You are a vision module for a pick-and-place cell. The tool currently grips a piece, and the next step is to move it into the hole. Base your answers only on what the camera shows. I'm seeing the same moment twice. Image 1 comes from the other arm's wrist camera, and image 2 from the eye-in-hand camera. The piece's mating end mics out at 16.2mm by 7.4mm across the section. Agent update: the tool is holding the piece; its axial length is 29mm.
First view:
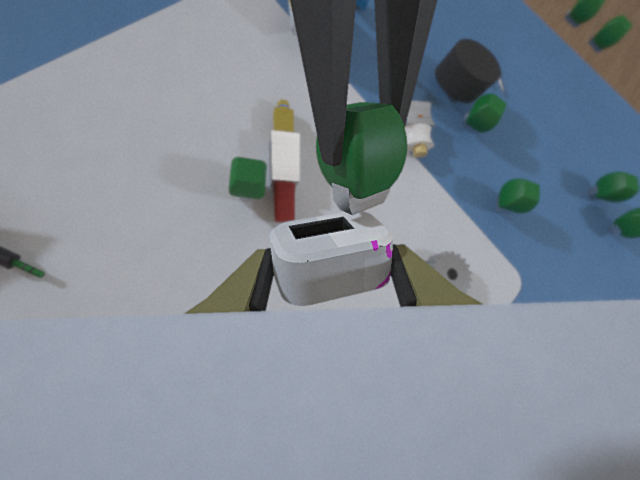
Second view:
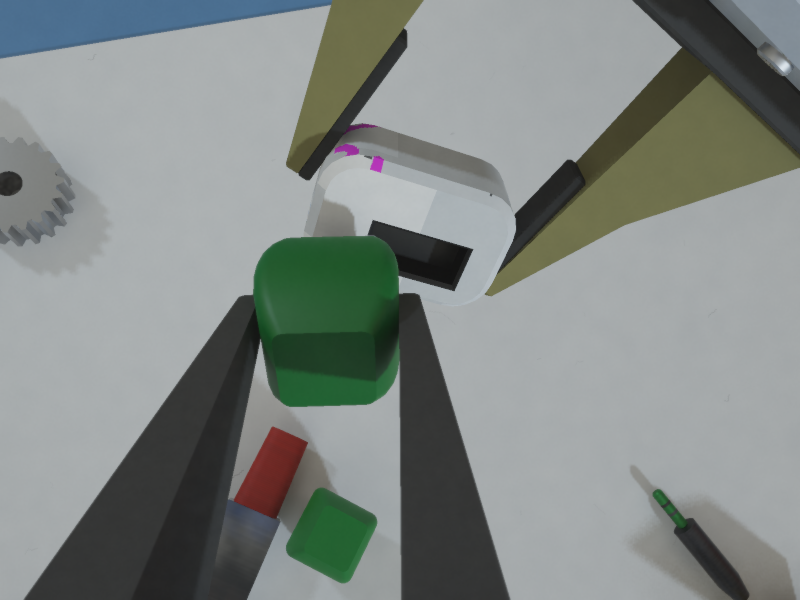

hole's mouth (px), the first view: (321,227)
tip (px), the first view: (362,206)
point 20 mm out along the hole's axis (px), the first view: (318,161)
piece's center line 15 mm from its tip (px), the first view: (361,157)
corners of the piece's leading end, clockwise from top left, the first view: (339,209), (370,198), (383,202), (352,215)
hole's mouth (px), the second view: (415,256)
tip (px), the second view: (335,251)
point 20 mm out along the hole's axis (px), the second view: (418,326)
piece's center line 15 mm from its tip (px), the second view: (331,306)
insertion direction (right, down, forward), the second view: [-0.01, -0.56, 0.83]
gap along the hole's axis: 4 mm
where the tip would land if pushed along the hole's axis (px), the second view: (337,239)
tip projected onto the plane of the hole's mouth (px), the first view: (361,218)

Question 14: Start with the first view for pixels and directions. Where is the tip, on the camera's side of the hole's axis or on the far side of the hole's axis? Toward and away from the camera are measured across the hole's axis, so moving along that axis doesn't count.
far side

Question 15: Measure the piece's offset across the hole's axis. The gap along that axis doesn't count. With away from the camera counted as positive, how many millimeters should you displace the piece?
-6 mm

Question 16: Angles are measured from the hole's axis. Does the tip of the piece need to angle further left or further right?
Further left

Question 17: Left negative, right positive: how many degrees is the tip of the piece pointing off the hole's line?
2°

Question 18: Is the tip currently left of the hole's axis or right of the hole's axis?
right

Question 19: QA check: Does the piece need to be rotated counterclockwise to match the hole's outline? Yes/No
No

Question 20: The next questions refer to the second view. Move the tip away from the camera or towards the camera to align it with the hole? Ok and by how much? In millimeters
3 mm away
